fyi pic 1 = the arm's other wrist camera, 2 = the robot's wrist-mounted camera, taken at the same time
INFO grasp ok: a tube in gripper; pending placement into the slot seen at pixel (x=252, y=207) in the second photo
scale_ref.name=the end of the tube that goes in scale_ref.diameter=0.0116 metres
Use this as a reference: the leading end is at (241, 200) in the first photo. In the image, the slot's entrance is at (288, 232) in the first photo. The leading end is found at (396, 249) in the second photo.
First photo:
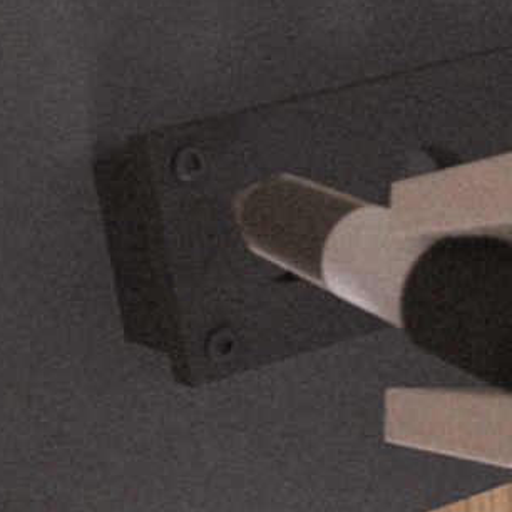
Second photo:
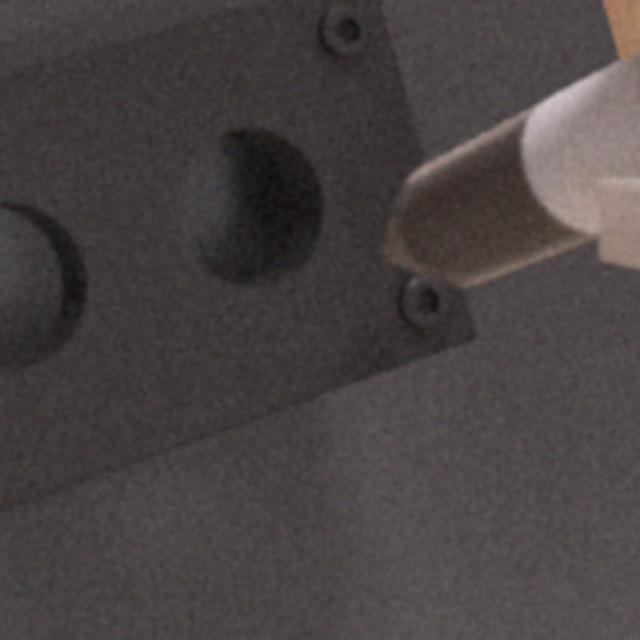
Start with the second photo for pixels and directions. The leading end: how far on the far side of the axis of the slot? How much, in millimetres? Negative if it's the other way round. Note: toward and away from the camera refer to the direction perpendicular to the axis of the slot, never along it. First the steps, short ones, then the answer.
The second photo: leading end at (396, 249), slot at (252, 207)
The first photo: leading end at (241, 200), slot at (288, 232)
Let g be the gap along the axis, d the offset away from the second photo's camera, and s the offset downward in the second photo
s ≈ 5.1 mm
In the second photo it looks 13.1 mm out along the axis: 0.44 g + 0.9 d - 0.03 s = 13.1
In the first photo it looks -6.9 mm out along the axis: 0.54 g - 0.84 d - 0.06 s = -6.9
Solving: g = 6.1 mm, d = 11.8 mm
Answer: 11.8

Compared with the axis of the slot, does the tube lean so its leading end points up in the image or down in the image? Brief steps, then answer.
Leading end at (396, 249)
30 mm back along its center line: (584, 163)
If it were straight, that would be at (594, 240)
The difference has a component of 77.1 px up in the image
At about 12.59 px/mm, that's 77.1 / 12.59 = 6.1 mm
Its rear end leans asin(6.1 / 30) = 12° that way, so its leading end points down in the image
Answer: down
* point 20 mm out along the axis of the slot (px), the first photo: (368, 237)
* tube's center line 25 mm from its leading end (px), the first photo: (339, 242)
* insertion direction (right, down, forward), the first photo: [-0.30, -0.14, 0.94]
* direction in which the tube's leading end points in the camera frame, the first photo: [-0.29, -0.34, 0.90]
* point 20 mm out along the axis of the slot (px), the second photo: (355, 196)
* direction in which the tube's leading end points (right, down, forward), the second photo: [-0.28, 0.28, 0.92]
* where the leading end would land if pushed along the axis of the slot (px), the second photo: (364, 251)
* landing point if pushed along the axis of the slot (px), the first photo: (220, 200)
